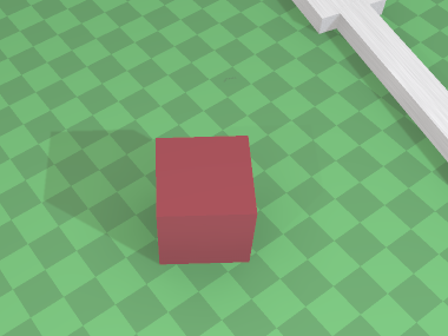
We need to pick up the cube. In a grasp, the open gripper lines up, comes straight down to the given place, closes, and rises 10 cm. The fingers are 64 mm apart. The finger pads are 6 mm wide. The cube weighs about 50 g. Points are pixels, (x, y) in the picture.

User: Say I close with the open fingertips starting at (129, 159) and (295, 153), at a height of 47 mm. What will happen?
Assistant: The fingers miss it, and close on air.
